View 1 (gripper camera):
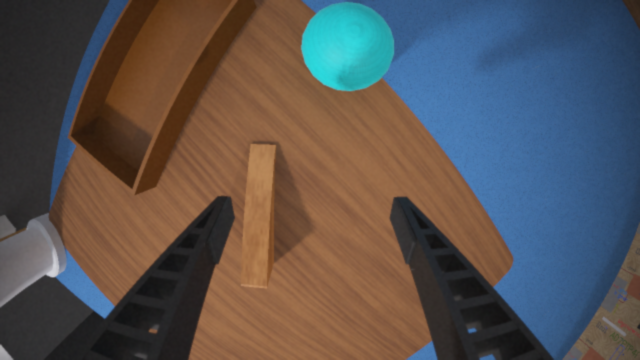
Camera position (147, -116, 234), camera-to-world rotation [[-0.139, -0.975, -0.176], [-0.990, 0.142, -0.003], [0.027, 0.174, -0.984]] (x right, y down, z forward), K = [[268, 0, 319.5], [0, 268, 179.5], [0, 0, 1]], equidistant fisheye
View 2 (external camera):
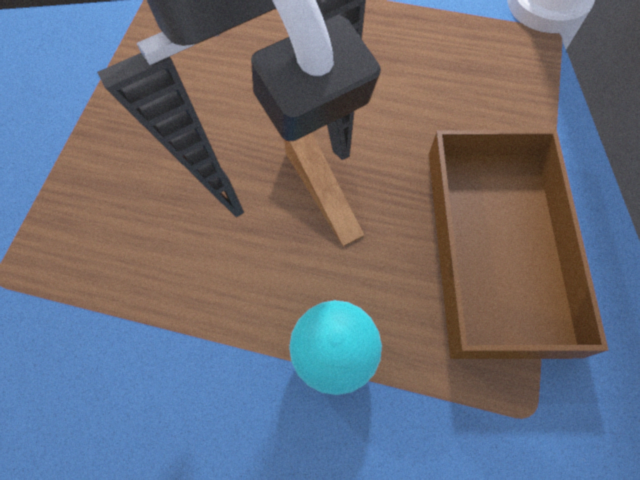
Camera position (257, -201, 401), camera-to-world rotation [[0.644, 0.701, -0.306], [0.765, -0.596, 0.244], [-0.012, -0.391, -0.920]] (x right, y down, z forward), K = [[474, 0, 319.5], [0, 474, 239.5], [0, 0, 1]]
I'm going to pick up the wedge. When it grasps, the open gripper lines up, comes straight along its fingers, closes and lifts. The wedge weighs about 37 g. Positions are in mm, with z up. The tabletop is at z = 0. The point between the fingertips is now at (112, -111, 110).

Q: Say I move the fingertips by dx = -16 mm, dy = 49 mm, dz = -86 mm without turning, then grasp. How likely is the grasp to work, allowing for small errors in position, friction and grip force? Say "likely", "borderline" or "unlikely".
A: borderline
